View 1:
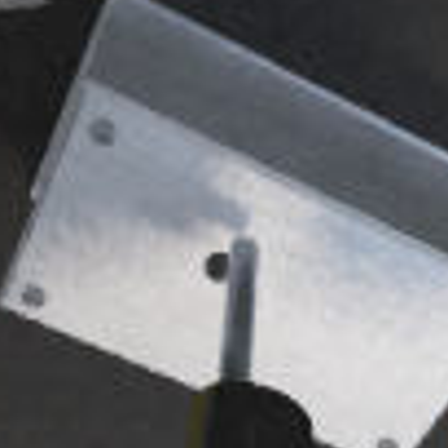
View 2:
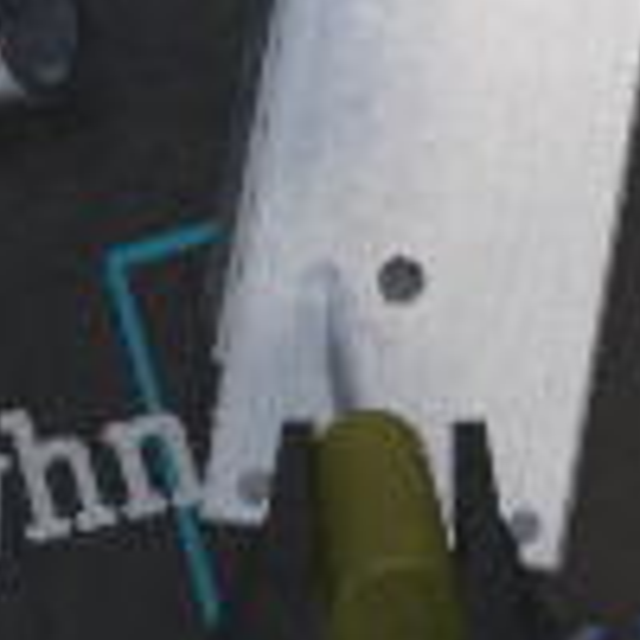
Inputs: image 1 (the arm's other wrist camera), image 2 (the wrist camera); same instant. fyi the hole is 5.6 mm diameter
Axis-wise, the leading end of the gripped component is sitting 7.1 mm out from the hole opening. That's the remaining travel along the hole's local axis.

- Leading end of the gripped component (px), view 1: (244, 249)
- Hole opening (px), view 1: (220, 267)
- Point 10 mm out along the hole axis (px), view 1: (217, 298)
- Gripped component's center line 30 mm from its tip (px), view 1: (235, 370)
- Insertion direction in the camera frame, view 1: [0.04, -0.62, 0.78]
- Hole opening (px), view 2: (400, 281)
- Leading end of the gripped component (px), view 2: (334, 289)
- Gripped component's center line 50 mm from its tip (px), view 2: (383, 544)
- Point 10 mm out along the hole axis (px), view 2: (405, 317)
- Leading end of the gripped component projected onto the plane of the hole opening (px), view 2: (334, 265)
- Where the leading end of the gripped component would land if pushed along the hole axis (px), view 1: (245, 228)
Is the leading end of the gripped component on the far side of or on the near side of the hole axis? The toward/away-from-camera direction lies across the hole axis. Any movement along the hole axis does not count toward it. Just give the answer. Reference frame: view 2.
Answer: Near side
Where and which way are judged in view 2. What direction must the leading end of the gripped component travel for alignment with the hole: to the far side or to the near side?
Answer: Far side
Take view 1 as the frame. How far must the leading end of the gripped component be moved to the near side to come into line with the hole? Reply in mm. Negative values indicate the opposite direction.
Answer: -7
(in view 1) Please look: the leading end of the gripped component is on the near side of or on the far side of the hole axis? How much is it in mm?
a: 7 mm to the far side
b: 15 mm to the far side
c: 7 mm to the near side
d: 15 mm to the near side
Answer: c
